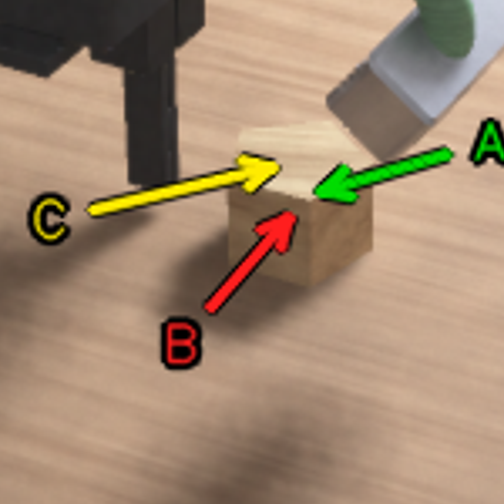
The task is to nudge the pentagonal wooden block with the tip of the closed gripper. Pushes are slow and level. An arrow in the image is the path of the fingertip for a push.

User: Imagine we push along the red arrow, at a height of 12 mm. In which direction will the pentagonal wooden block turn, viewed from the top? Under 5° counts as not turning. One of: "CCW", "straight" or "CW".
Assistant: straight
